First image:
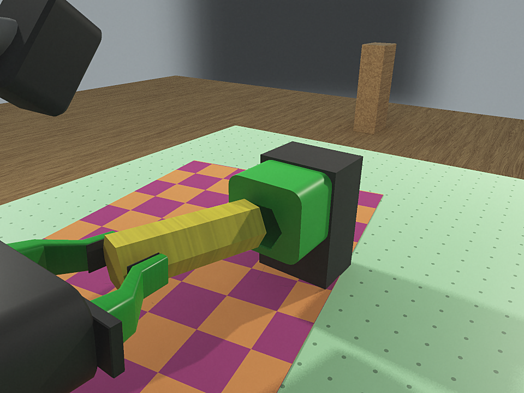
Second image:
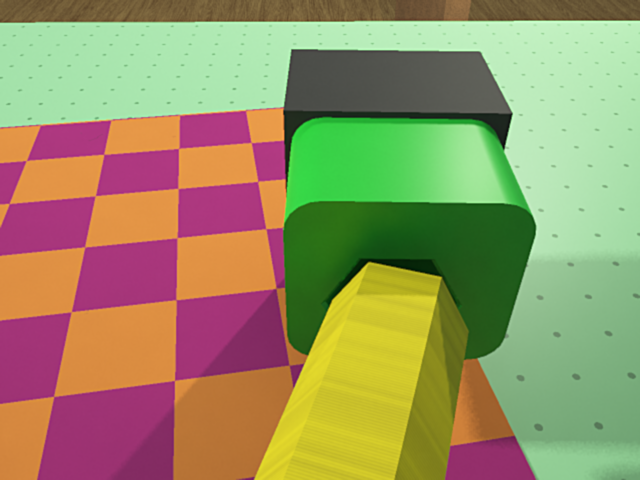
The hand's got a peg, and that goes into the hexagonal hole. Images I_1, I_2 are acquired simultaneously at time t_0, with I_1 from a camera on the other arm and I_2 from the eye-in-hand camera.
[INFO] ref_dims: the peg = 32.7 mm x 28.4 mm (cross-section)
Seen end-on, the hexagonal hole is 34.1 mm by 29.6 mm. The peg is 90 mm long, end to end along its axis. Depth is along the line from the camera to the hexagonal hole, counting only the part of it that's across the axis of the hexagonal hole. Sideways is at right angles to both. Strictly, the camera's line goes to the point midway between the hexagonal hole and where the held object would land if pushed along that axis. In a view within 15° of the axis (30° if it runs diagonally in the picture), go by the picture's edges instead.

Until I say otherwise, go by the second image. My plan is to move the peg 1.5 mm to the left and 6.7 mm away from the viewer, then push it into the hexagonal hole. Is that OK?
Not yet. Tilt the peg's tail end 16 deg to the right and 5 deg away from the viewer, pivoting on its tip. Then make that move, and push it straight in.
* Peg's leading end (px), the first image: (251, 222)
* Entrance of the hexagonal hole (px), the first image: (260, 226)
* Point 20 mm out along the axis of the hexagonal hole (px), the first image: (241, 237)
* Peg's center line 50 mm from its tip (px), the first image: (181, 244)
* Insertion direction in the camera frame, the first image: [0.58, -0.32, 0.74]
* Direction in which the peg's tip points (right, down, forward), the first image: [0.79, -0.21, 0.57]
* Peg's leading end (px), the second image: (398, 315)
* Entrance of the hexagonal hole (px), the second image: (391, 305)
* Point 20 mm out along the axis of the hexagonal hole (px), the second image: (398, 366)
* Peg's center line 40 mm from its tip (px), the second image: (355, 460)
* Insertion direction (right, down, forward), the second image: [0.01, -0.63, 0.78]
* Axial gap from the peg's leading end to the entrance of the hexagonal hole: 10.2 mm
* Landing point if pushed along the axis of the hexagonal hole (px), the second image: (395, 285)
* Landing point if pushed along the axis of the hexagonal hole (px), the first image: (260, 217)
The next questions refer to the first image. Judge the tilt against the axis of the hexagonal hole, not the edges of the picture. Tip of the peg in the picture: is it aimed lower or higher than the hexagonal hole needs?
lower
